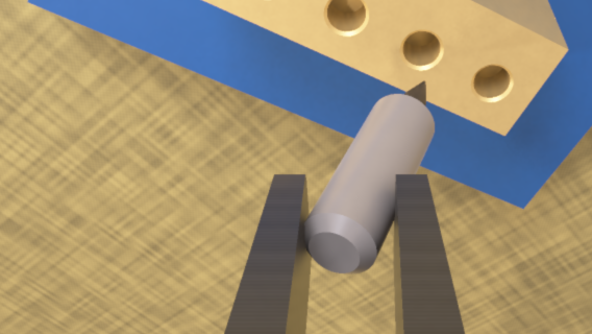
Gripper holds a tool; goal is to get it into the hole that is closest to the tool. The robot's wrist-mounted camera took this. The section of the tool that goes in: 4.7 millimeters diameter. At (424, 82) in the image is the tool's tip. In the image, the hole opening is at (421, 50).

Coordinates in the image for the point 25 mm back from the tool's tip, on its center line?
(386, 153)
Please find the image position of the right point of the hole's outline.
(440, 47)
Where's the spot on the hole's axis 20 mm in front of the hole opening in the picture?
(427, 102)
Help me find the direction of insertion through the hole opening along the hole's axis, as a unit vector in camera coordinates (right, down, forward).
[0.00, -0.68, 0.74]
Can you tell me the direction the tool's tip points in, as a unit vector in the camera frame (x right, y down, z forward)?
[0.31, -0.66, 0.69]
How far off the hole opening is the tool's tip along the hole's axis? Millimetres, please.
6.6 mm
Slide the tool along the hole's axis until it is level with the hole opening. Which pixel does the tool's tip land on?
(422, 66)
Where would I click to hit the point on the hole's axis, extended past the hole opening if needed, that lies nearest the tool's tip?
(423, 66)
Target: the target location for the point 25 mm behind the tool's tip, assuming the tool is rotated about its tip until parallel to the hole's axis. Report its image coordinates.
(432, 156)
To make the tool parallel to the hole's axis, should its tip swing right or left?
left
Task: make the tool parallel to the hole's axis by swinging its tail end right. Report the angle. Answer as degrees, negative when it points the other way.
18
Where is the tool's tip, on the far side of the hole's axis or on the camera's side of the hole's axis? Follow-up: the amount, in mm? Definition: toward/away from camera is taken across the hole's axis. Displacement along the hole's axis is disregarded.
3.5 mm to the far side
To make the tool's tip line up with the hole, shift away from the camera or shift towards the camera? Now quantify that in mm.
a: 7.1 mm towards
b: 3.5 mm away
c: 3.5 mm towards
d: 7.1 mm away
c
